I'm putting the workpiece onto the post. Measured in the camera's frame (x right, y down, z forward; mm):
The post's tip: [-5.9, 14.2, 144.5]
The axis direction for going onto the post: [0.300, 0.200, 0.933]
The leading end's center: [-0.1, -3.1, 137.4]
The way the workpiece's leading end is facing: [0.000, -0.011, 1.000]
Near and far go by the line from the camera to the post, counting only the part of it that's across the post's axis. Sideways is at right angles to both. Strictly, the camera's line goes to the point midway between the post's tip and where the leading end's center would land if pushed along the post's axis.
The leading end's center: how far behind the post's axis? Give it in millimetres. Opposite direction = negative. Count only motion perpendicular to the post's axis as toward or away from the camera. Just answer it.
0
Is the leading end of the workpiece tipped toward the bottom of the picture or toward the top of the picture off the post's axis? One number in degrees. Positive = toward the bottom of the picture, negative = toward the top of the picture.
-3
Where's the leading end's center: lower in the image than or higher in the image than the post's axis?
Higher
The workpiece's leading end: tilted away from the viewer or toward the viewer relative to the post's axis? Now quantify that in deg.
Away, 21°
